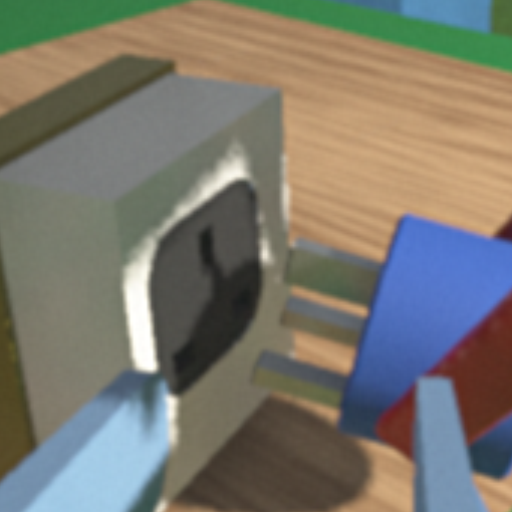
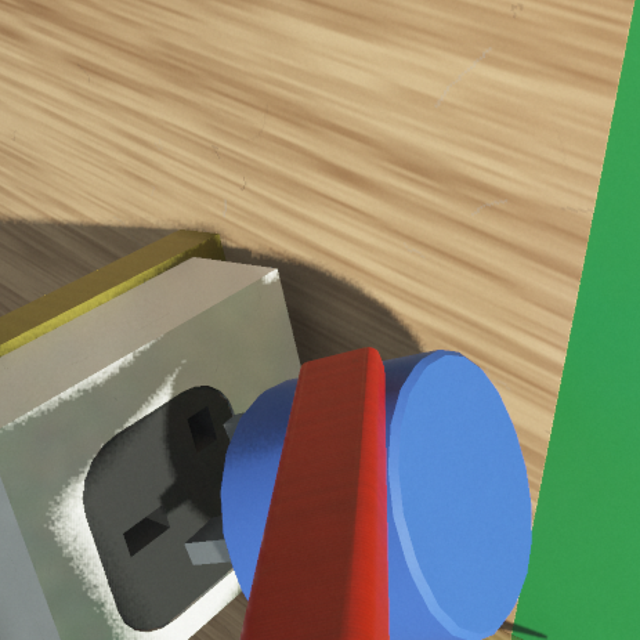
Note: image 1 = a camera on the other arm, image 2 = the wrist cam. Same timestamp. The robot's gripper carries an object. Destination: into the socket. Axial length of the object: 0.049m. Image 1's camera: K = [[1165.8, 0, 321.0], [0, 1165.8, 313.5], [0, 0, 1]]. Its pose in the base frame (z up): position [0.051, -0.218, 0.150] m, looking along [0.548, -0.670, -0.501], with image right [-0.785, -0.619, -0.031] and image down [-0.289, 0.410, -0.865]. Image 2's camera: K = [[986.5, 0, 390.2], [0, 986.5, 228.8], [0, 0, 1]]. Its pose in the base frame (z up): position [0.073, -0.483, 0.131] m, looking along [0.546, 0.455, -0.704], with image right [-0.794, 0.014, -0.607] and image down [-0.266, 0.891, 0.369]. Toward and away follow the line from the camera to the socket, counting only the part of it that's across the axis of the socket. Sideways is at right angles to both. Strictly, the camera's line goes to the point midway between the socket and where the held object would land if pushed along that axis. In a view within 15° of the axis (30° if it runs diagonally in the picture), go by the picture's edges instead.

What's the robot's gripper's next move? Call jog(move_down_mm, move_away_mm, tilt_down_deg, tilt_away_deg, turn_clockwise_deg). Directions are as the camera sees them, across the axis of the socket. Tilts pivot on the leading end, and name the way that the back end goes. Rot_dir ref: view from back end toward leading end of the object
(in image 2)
jog(1.3, 1.7, 19, 1, -4)
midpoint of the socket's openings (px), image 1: (210, 286)
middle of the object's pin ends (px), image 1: (280, 294)
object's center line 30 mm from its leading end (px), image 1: (435, 341)
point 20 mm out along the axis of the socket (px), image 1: (304, 306)
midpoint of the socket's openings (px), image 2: (178, 506)
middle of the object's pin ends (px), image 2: (226, 516)
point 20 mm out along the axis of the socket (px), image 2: (253, 535)
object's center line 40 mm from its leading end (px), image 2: (420, 494)
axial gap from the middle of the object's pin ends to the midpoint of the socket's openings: 14 mm
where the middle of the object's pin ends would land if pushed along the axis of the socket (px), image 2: (175, 497)
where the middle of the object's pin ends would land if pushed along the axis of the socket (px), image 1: (215, 280)

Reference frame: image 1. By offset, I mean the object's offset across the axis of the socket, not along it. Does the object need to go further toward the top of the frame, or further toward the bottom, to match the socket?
Further toward the bottom
